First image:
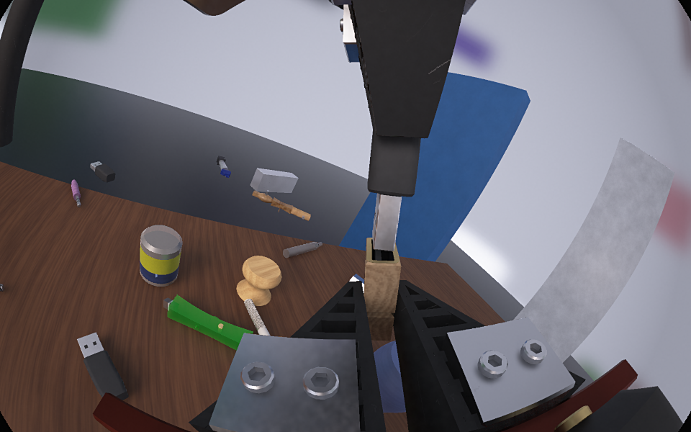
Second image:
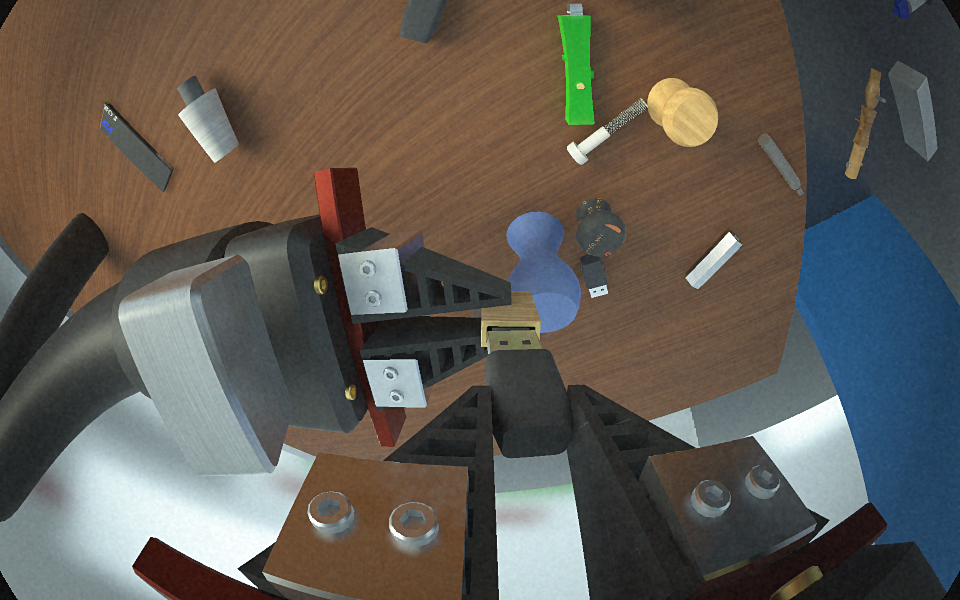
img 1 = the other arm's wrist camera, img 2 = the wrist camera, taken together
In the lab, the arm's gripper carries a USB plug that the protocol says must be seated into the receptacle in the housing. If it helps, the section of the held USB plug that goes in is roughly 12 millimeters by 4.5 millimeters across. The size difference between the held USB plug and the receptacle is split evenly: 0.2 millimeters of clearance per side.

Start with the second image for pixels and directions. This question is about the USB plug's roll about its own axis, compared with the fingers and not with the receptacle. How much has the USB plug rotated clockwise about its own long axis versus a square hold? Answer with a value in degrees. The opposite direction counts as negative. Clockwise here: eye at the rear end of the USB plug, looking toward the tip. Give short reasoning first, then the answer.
Across its tip, its midline runs from (487, 338) to (534, 337)
Square in the fingers, that would run from (487, 338) to (534, 337)
So it's rolled about 0°
=> 0
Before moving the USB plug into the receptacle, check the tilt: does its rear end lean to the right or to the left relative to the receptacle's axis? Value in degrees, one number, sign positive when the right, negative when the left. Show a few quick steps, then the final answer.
Tip at (511, 337)
30 mm back along its center line: (532, 426)
If it were straight, that would be at (522, 417)
The difference has a component of 8.8 px to the right
At about 5.71 px/mm, that's 8.8 / 5.71 = 1.5 mm
Its rear end leans asin(1.5 / 30) = 3° that way, so its tip points to the left
=> 3
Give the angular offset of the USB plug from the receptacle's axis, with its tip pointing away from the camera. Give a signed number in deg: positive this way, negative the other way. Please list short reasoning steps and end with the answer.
If it were straight, the USB plug would be seen about 28° from end-on
It's seen about 33° from end-on
Its rear end leans 33 - 28 = 5° further from the camera, so its tip points nearer to the camera
=> -5
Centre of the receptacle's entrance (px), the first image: (382, 249)
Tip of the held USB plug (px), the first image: (382, 242)
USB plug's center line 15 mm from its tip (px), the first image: (390, 177)
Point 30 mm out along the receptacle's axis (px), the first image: (387, 117)
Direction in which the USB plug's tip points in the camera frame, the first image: [-0.09, 0.97, 0.22]
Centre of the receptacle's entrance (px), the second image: (510, 335)
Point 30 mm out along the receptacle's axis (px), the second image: (522, 411)
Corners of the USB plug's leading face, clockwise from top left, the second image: (487, 330), (535, 329), (534, 344), (487, 346)
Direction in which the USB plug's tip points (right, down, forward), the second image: [-0.05, -0.43, 0.90]
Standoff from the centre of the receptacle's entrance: 1.8 mm
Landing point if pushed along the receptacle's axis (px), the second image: (510, 334)
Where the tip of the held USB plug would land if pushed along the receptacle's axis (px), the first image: (381, 249)
